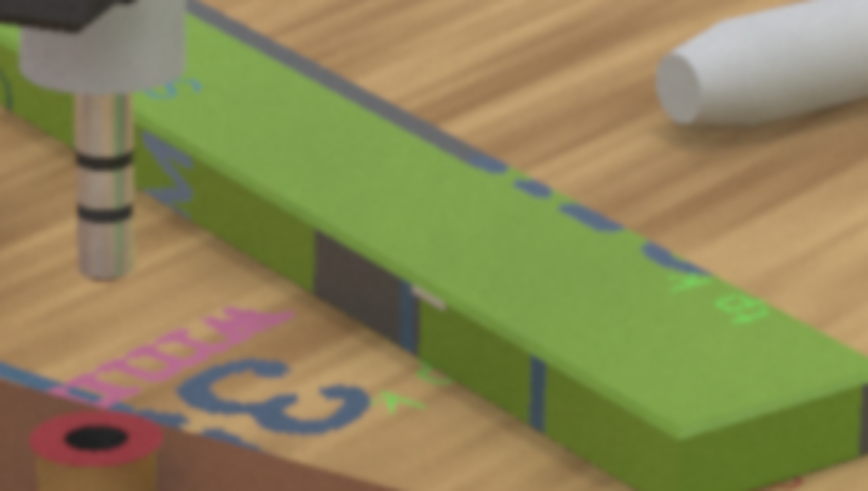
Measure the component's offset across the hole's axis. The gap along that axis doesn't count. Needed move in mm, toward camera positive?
6.5 mm

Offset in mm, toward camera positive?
-6.5 mm

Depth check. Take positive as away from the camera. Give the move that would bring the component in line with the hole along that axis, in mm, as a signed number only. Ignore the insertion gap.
-6.5

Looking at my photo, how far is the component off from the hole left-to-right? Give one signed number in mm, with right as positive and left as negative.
+0.8 mm

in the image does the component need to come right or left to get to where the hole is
left
